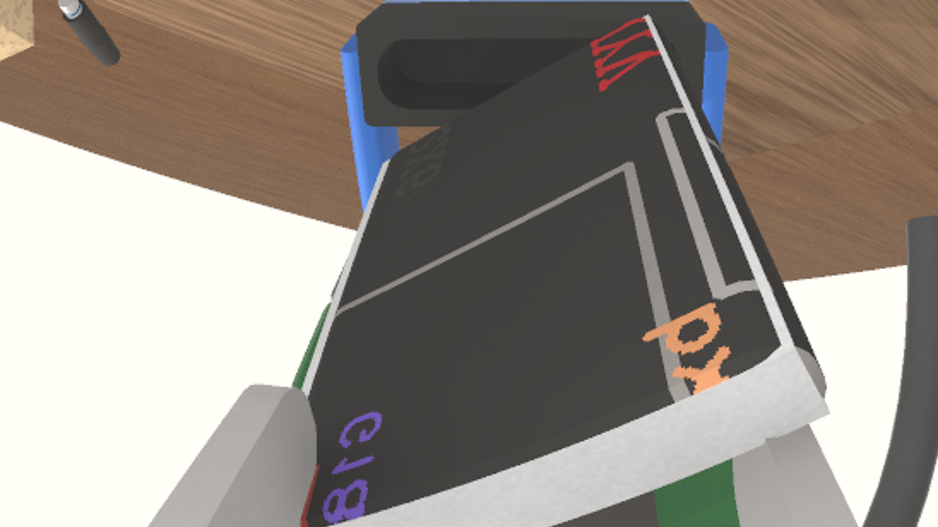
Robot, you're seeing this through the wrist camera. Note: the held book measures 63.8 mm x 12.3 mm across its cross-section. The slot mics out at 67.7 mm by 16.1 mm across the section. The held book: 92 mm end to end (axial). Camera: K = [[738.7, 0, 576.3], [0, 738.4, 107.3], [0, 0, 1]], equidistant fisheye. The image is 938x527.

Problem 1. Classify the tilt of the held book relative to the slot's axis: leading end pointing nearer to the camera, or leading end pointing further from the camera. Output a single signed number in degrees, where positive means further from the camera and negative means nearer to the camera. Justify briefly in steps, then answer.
Leading end at (524, 110)
50 mm back along its center line: (518, 258)
If it were straight, that would be at (501, 235)
The difference has a component of 19.8 px further from the camera
At about 6.1 px/mm, that's 19.8 / 6.1 = 3.2 mm
Its back end leans asin(3.2 / 50) = 4° that way, so its leading end points nearer to the camera
=> -4
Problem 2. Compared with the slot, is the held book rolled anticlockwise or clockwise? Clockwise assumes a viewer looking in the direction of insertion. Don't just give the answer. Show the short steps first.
Across its leading end, its midline runs from (399, 180) to (662, 34)
Matched to the slot, that would run from (371, 113) to (679, 107)
So it's rolled about 30° anticlockwise
=> Anticlockwise
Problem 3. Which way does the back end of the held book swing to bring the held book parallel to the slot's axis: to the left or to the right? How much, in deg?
Left, 3°
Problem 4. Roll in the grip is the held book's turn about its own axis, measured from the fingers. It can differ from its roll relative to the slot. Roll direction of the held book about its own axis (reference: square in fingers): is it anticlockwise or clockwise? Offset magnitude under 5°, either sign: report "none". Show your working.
Across its leading end, its midline runs from (399, 180) to (662, 34)
Square in the fingers, that would run from (371, 113) to (679, 107)
So it's rolled about 30° anticlockwise
=> Anticlockwise
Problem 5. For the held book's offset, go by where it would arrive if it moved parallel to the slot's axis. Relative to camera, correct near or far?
Near
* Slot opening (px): (529, 74)
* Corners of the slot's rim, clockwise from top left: (375, 40), (686, 38), (682, 109), (381, 109)
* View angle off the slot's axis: 18°
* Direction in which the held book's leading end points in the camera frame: [-0.05, -0.41, 0.91]
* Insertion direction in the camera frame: [0.00, -0.34, 0.94]
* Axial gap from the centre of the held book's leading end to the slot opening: 14.0 mm
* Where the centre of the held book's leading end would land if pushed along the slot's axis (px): (528, 88)
